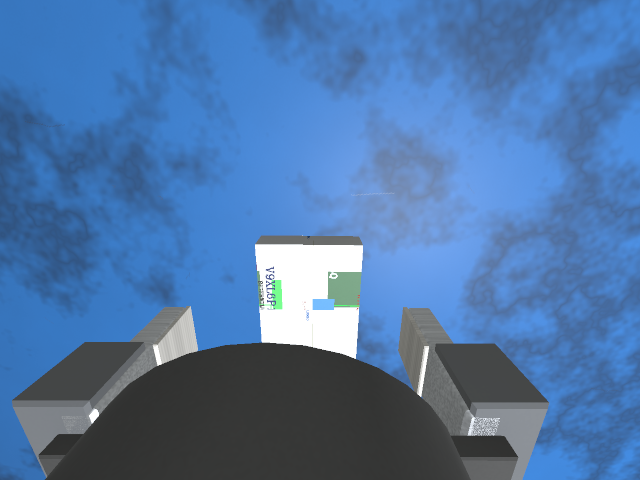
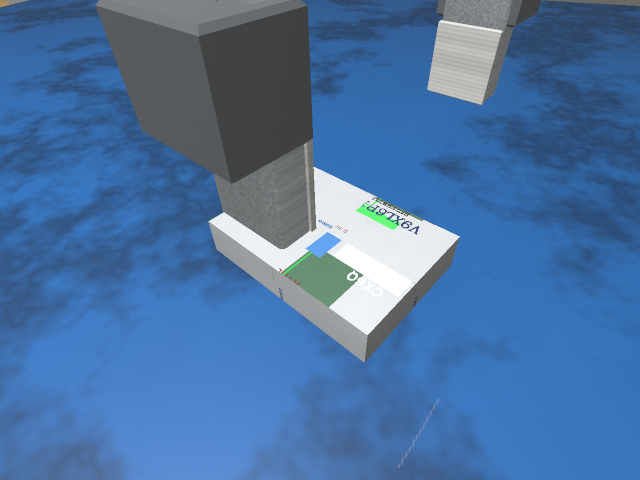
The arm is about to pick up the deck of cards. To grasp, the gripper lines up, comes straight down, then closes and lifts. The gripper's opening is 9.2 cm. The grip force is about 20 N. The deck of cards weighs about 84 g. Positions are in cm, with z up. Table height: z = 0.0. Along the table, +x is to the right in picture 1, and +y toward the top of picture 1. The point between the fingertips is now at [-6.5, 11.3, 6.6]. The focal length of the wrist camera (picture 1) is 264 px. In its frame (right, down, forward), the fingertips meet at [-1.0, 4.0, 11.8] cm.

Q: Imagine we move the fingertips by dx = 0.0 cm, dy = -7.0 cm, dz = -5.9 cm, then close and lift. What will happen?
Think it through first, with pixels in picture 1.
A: Open fingertips: [245, 358] and [369, 359]
Their height above the table: 0.7 cm
Way in: clear.
The fingers overlap it by 1.1 cm from their tips.
Width at the pads: 6.3 cm
Once gripped, the pads press on it head-on.
Weight: about 84 g
Center of mass: [309, 303], 4.3 cm horizontally from the middle of where it's gripped
The pads can hold that.
Answer: It's held firmly, and lifts cleanly.
